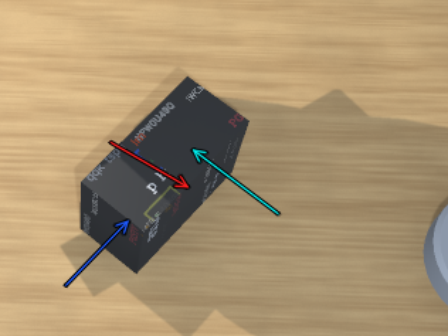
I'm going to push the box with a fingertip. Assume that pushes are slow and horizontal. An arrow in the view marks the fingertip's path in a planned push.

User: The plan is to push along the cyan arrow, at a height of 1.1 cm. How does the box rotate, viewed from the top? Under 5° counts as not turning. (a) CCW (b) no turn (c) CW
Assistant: a
